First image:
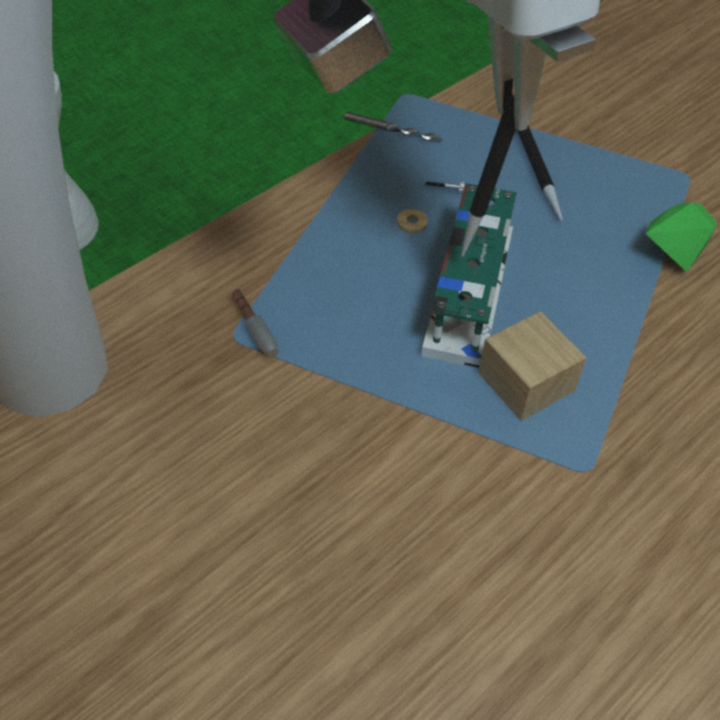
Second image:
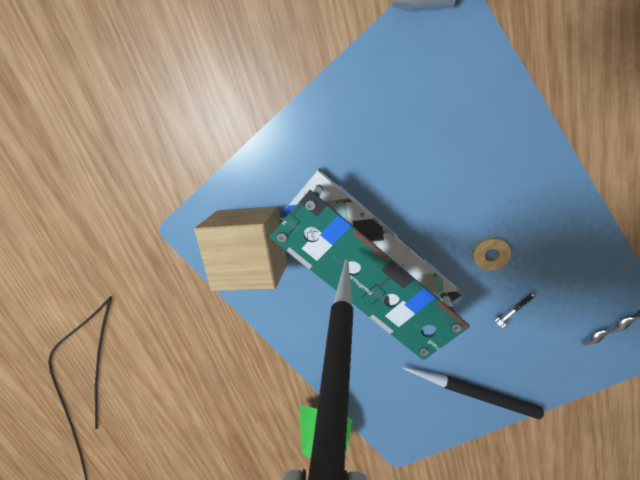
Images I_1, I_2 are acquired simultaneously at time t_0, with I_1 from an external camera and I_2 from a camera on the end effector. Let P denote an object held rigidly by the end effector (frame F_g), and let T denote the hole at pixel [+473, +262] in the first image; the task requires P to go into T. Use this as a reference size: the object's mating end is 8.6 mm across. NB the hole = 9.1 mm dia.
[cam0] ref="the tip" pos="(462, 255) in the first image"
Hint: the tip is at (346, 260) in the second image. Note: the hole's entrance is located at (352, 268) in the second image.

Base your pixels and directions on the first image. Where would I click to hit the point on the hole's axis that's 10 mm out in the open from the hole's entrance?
(475, 251)
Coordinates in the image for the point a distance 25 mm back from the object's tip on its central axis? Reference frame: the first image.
(473, 224)
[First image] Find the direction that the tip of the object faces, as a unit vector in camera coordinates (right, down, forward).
[-0.19, 0.68, 0.71]
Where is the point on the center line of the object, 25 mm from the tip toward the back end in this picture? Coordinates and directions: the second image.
(343, 293)
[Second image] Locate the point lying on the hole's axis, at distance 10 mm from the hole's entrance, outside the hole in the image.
(351, 277)
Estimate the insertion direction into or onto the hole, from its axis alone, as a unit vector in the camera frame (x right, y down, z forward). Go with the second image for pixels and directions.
[0.13, -0.39, 0.91]
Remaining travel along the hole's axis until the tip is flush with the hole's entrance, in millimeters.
13.8 mm
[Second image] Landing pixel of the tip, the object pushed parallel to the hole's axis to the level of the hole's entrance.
(348, 249)
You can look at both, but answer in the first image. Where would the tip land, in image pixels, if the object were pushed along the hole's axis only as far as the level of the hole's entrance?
(459, 270)
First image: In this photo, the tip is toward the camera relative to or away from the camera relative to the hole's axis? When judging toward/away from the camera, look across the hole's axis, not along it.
toward
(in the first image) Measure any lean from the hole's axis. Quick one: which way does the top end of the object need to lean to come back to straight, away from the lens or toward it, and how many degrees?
Toward the lens, 7°
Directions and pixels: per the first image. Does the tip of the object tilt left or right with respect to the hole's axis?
left
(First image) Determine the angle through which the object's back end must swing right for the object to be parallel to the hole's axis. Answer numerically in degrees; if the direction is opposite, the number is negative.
-8
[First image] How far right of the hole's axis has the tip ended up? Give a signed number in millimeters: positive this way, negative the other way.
-7.8
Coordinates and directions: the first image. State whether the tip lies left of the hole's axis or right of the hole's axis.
left
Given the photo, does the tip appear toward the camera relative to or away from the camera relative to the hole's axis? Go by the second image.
toward
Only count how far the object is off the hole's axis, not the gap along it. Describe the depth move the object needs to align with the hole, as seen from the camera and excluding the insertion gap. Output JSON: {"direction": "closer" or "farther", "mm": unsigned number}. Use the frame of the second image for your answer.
{"direction": "farther", "mm": 11.6}
